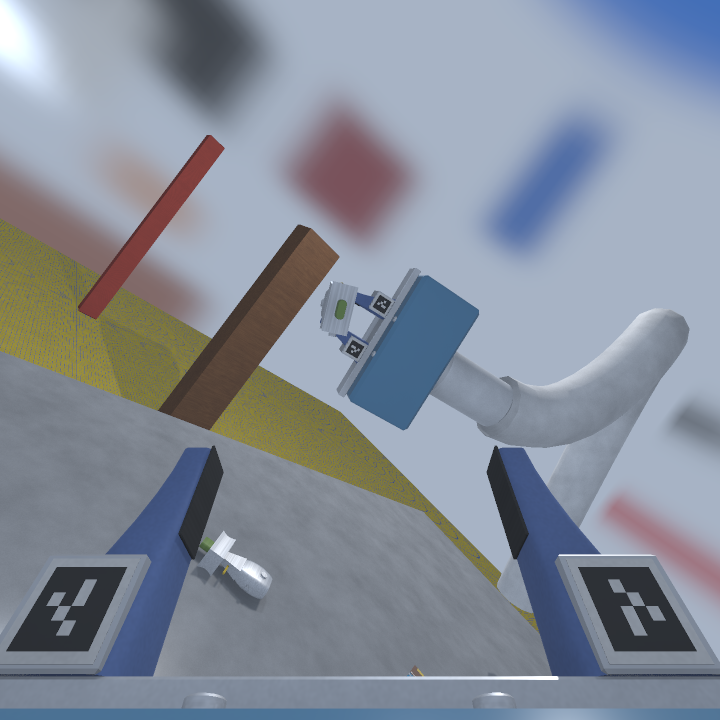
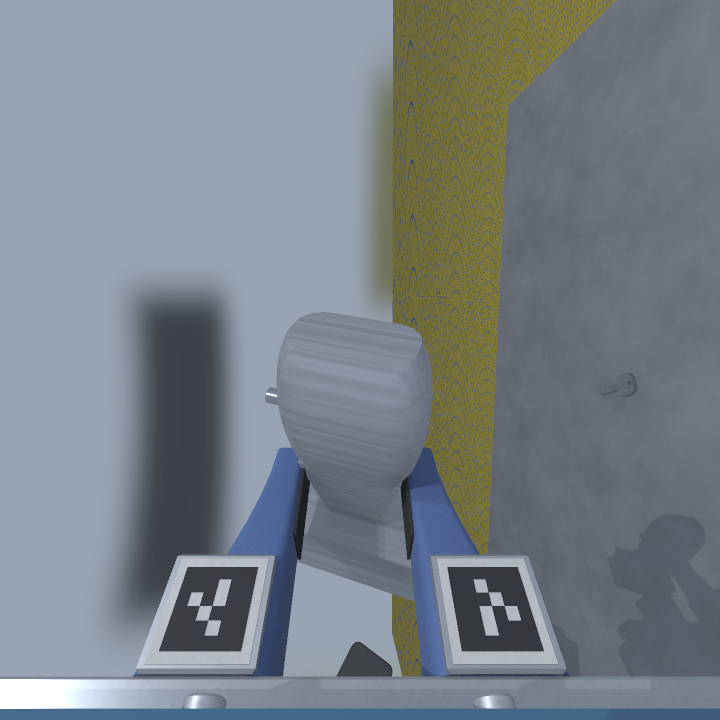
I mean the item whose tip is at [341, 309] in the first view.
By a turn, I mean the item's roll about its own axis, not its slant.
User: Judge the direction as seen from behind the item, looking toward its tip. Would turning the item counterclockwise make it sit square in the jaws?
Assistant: yes

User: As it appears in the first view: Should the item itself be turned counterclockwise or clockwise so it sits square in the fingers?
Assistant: clockwise

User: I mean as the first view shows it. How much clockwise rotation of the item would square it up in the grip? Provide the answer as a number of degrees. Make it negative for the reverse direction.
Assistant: 18
